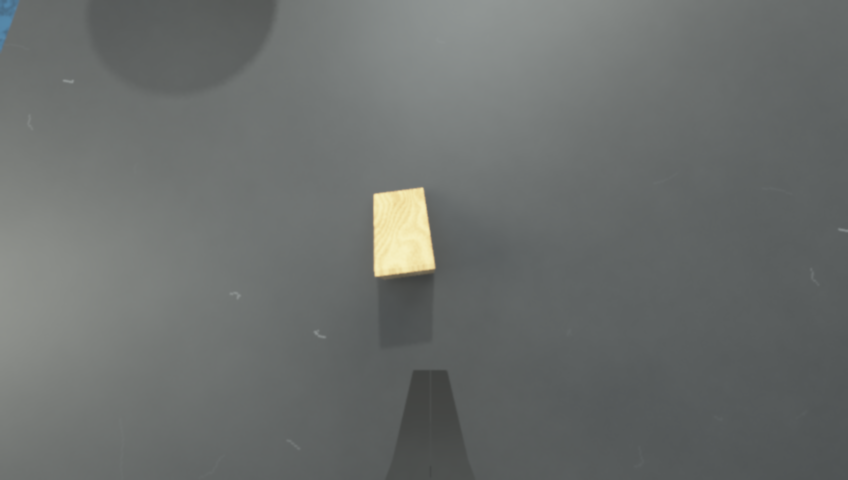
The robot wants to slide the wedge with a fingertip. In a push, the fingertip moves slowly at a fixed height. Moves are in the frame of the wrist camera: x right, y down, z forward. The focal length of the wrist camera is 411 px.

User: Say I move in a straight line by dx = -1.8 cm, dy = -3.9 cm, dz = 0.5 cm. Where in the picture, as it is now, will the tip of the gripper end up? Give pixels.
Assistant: (382, 269)

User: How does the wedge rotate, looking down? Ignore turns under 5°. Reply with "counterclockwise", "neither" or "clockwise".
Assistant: clockwise

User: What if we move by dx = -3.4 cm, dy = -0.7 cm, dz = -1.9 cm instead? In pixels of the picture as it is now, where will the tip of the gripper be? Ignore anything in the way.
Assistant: (326, 373)

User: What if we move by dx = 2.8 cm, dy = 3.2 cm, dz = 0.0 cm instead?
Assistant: (505, 463)

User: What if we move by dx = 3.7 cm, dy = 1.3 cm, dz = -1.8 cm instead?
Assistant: (545, 433)

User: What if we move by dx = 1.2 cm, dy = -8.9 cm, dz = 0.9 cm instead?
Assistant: (460, 141)
